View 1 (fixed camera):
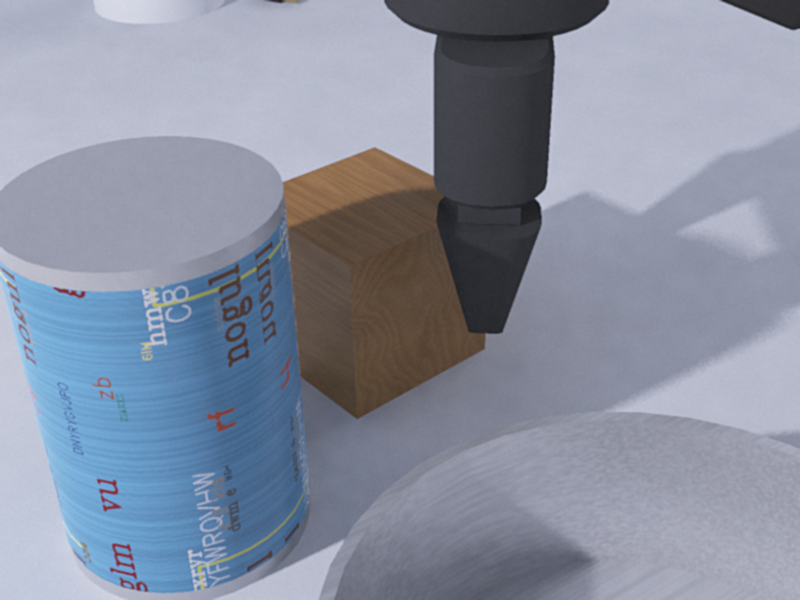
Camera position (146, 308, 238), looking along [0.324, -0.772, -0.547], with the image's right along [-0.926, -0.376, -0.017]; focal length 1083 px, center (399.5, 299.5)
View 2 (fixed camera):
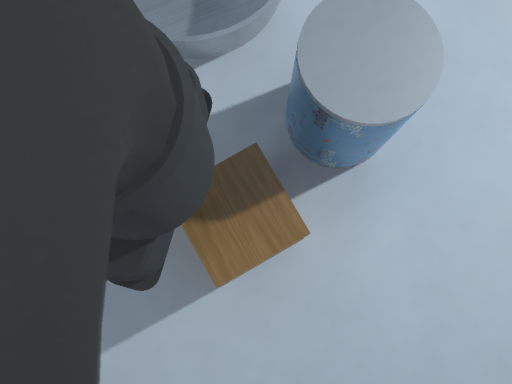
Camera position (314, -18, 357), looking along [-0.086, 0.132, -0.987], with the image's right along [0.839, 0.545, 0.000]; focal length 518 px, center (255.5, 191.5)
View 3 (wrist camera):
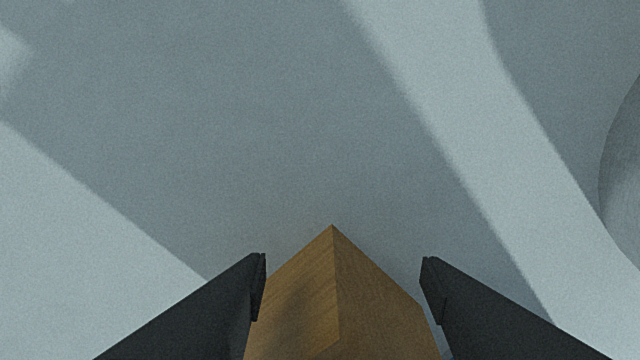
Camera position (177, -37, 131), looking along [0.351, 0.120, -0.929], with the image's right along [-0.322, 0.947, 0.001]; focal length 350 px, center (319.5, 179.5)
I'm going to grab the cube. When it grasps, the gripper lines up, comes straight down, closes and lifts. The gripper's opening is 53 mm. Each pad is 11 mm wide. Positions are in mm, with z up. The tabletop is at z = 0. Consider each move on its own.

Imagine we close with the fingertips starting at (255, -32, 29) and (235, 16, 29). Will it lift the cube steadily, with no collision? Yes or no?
No

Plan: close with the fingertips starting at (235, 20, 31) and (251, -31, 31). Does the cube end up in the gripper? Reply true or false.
false
